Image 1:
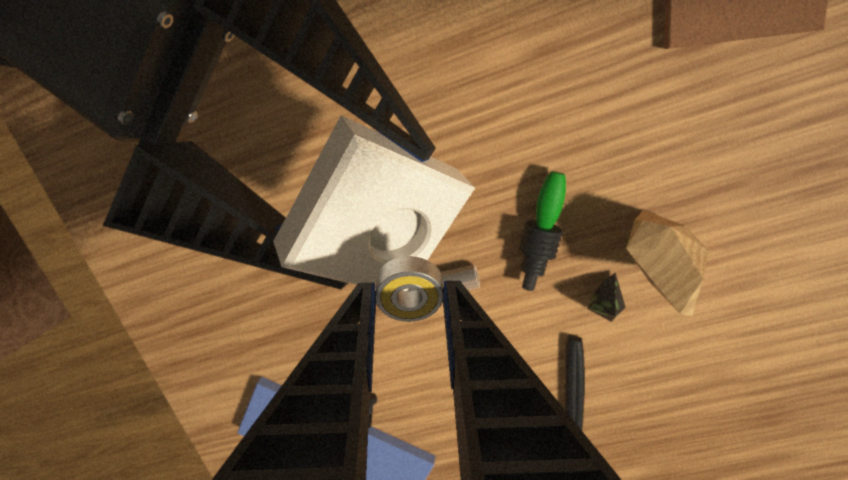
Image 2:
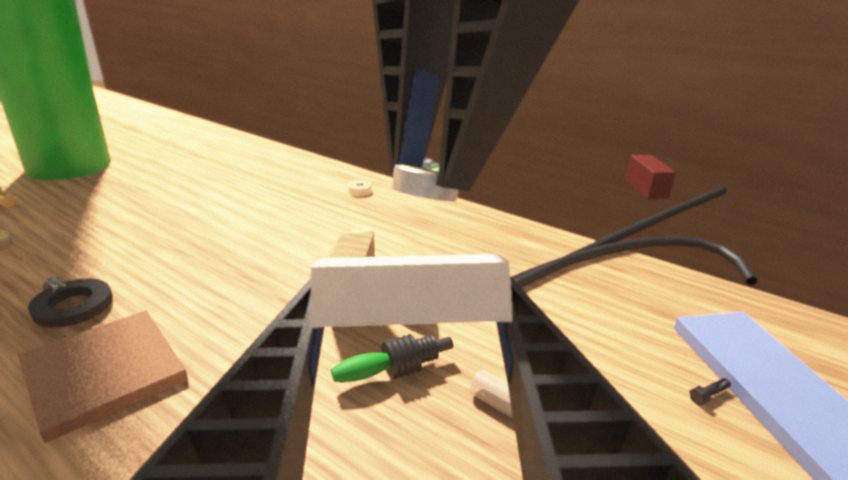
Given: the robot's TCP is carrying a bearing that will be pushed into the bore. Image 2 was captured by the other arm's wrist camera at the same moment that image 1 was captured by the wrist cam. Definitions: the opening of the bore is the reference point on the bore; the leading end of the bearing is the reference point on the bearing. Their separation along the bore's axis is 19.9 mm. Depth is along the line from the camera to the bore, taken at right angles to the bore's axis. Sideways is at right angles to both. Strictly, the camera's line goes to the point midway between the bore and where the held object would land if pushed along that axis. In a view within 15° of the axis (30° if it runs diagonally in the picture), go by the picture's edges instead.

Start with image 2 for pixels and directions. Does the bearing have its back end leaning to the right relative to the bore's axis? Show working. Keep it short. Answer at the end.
Leading end at (424, 194)
10 mm back along its center line: (430, 160)
If it were straight, that would be at (423, 160)
The difference has a component of 7.2 px to the right
At about 3.43 px/mm, that's 7.2 / 3.43 = 2.1 mm
Its back end leans asin(2.1 / 10) = 12° that way, so its leading end points to the left
=> yes

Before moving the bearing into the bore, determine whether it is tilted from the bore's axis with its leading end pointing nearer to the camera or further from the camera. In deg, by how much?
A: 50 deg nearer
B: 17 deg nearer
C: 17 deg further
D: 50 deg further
C

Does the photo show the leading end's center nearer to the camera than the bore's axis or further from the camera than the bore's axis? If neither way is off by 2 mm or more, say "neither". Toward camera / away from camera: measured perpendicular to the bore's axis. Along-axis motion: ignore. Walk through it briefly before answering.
Image 2: leading end at (424, 194), bore at (412, 263)
Image 1: leading end at (409, 282), bore at (400, 237)
Let g be the gap along the axis, d the offset away from image 2's camera, and s the offset to the right in image 2
s ≈ 4.0 mm
In image 2 it looks 20.0 mm out along the axis: 1.0 g - 0.06 d = 20.0
In image 1 it looks 12.3 mm out along the axis: 0.65 g + 0.66 d + 0.38 s = 12.3
Solving: g = 19.8 mm, d = -3.2 mm
=> nearer
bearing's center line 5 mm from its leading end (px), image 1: (409, 293)
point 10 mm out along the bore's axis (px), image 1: (412, 255)
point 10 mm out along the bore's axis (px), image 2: (411, 229)
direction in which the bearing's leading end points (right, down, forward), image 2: [-0.19, 0.96, 0.19]
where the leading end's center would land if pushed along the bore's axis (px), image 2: (425, 262)
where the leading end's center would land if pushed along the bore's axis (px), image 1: (386, 244)
